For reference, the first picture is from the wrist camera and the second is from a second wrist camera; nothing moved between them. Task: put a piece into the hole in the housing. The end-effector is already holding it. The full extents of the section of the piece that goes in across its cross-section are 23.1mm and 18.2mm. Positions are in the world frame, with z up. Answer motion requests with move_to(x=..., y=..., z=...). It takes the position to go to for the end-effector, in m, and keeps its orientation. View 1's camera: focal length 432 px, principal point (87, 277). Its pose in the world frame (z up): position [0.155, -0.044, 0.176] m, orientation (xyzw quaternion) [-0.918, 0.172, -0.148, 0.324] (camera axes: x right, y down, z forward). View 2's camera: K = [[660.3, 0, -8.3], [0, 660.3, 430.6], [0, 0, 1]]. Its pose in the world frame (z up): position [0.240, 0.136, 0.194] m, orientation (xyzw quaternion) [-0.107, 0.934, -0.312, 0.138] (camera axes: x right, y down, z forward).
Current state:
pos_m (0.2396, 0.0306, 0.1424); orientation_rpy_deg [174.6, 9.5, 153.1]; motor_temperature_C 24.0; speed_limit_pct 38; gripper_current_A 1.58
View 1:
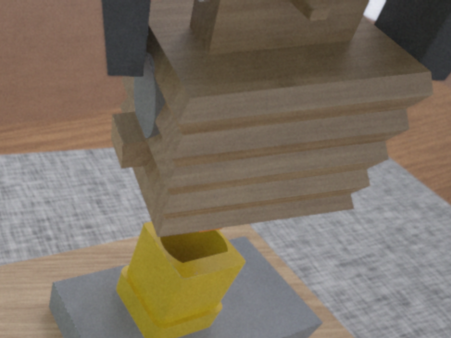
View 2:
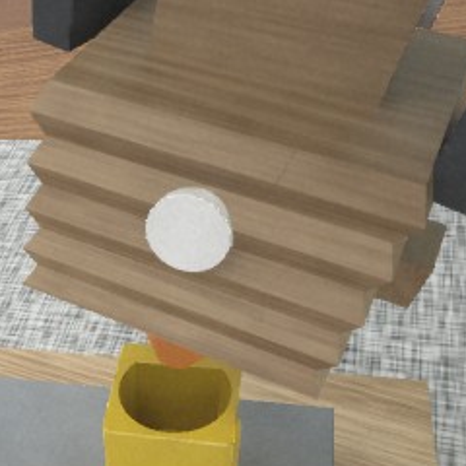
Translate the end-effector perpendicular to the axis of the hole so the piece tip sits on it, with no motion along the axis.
move_to(x=0.2396, y=0.0326, z=0.1424)
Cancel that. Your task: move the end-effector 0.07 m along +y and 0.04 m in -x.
move_to(x=0.1996, y=0.1006, z=0.1424)
